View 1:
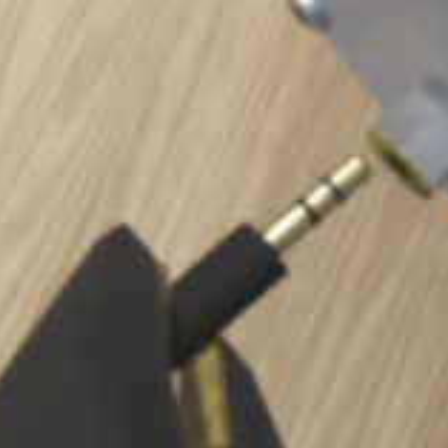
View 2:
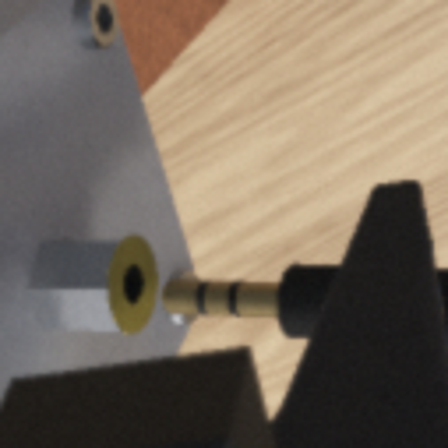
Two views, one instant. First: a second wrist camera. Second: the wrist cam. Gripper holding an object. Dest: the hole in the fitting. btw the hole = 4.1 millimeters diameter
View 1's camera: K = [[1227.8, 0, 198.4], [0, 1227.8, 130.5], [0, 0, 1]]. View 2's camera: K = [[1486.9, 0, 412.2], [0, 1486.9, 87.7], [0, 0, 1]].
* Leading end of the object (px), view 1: (363, 162)
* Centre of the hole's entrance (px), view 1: (398, 164)
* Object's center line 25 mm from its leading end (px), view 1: (187, 315)
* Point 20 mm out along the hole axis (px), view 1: (260, 289)
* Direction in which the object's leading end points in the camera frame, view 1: [0.76, -0.63, 0.15]
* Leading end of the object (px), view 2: (167, 296)
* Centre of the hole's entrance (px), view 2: (133, 284)
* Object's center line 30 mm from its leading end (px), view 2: (445, 306)
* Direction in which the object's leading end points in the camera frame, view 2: [-0.94, 0.01, 0.34]
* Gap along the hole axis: 2.5 mm
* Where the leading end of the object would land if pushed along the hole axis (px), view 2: (145, 295)
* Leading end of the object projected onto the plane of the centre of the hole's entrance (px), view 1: (381, 147)
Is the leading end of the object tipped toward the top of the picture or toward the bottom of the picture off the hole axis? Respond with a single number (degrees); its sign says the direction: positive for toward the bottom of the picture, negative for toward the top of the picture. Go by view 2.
-1.5
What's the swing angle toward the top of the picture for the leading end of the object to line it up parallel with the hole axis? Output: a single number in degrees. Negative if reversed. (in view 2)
-1.5
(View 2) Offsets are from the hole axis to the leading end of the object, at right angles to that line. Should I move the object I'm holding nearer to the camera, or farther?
I should move it nearer.
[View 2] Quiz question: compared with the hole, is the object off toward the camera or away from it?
Away from it
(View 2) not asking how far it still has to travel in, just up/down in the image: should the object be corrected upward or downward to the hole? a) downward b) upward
b
